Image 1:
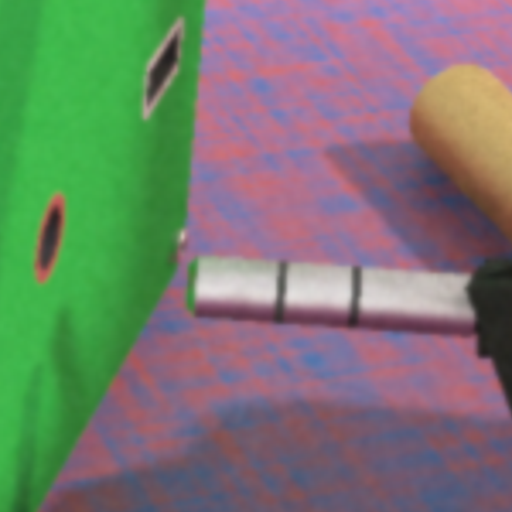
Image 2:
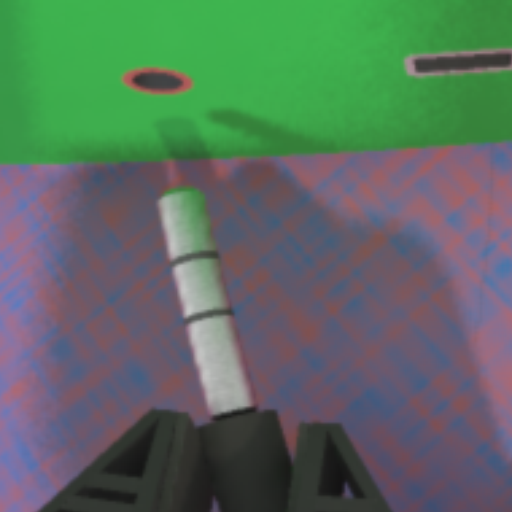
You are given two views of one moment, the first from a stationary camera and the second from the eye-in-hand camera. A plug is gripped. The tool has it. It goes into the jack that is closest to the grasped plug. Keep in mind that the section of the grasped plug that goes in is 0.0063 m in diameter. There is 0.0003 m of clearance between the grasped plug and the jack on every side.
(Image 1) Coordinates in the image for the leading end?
x=186, y=285
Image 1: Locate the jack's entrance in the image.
x=49, y=238
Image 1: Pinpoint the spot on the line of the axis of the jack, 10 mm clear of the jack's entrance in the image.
x=143, y=257
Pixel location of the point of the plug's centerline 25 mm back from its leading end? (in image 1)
x=433, y=303
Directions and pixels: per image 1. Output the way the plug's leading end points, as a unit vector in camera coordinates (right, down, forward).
[-0.99, -0.08, 0.10]
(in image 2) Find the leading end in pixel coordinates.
x=179, y=192
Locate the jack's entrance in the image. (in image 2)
x=157, y=81
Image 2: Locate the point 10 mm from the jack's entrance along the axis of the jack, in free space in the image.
x=153, y=154
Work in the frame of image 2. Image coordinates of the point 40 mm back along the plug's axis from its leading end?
x=259, y=497
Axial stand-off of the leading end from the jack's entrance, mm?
14.2 mm
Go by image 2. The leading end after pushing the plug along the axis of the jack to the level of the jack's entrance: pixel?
x=183, y=90
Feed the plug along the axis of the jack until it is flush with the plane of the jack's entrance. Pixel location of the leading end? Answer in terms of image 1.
x=55, y=257
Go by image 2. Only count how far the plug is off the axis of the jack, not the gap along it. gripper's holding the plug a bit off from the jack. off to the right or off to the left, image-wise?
to the right
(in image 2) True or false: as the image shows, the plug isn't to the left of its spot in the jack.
True
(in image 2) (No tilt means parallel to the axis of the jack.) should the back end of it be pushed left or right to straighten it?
left
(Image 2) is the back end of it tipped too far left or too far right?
right
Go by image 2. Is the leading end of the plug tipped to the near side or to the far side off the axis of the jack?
far side
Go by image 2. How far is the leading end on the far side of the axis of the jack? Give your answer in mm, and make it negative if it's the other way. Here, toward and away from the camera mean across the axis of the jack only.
2.7
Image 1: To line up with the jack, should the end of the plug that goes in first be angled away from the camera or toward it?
away
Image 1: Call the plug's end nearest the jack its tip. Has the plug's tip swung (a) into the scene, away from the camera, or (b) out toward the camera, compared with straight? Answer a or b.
b
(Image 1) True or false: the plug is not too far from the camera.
False
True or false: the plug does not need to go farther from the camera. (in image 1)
True
